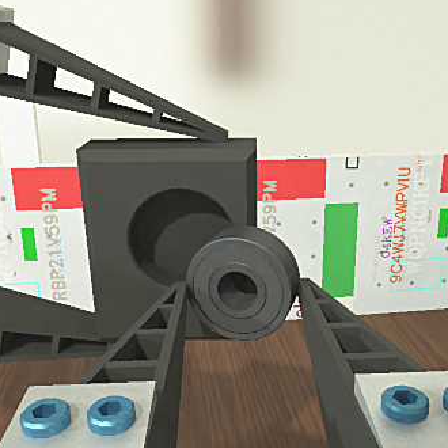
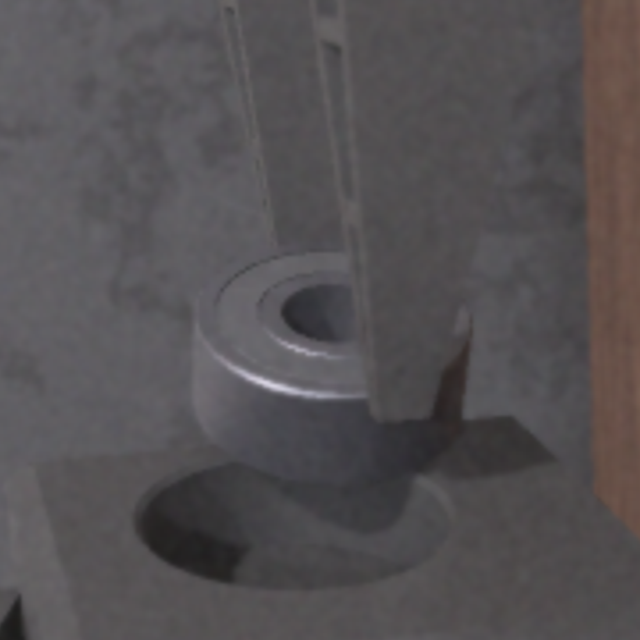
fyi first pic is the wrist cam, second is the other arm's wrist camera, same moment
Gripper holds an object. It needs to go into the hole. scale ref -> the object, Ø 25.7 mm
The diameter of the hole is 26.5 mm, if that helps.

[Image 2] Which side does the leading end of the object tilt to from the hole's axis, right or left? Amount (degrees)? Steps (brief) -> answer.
Leading end at (329,398)
10 mm back along its center line: (334,311)
If it were straight, that would be at (330,298)
The difference has a component of 3.7 px right
At about 10.85 px/mm, that's 3.7 / 10.85 = 0.3 mm
Its rear end leans asin(0.3 / 10) = 2° that way, so its leading end points left
Answer: 2° left
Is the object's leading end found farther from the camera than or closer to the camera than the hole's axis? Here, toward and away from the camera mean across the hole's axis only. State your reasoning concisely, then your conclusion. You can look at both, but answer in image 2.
Image 2: leading end at (329,398), hole at (296,512)
Image 1: leading end at (248,275), hole at (182,242)
Let g be the gap along the axis, d the offset away from image 2's camera, and s the offset to the right in image 2
s ≈ 2.9 mm
In image 2 it looks 10.9 mm out along the axis: 0.9 g + 0.44 d - 0.01 s = 10.9
In image 1 it looks 18.0 mm across the axis (right is positive): 1.0 d + 0.09 s = 18.0
Solving: g = 3.5 mm, d = 17.7 mm
Answer: farther
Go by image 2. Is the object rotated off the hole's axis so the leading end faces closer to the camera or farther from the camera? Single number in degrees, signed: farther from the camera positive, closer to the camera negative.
15
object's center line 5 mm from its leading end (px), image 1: (243,283)
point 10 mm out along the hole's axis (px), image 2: (296,404)
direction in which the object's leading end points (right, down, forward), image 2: [-0.08, 0.78, 0.62]
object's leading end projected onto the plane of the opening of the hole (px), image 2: (328,431)
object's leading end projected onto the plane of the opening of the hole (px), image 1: (249,270)
